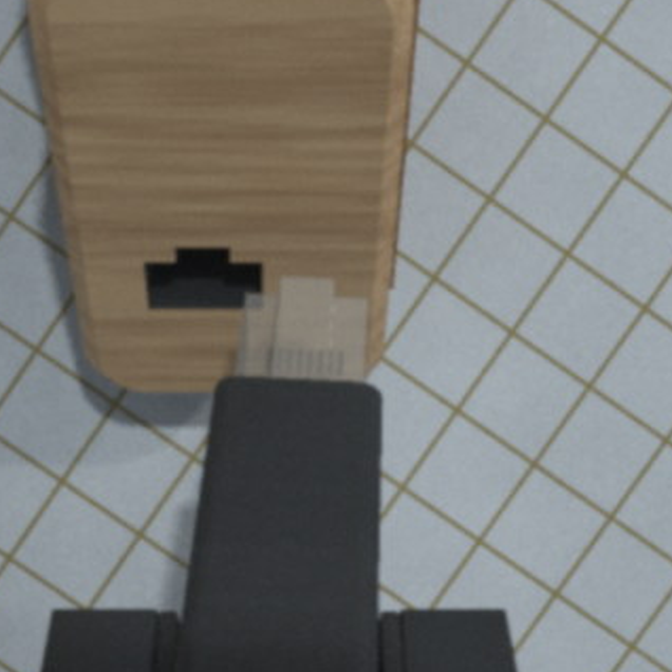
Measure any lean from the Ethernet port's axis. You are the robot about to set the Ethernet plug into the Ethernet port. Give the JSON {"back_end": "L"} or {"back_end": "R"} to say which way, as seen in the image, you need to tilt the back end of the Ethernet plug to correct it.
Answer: {"back_end": "R"}

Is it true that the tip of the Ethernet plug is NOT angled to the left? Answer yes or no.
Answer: yes

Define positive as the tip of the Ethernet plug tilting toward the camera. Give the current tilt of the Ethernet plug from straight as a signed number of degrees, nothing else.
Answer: -9

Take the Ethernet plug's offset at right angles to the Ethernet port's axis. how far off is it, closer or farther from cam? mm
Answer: closer, 5 mm

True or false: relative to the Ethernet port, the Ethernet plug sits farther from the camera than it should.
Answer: False

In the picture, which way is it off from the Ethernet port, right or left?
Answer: right

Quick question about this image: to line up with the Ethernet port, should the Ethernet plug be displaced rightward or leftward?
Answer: It should be displaced leftward.

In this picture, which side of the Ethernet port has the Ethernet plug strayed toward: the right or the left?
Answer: It has strayed toward the right.
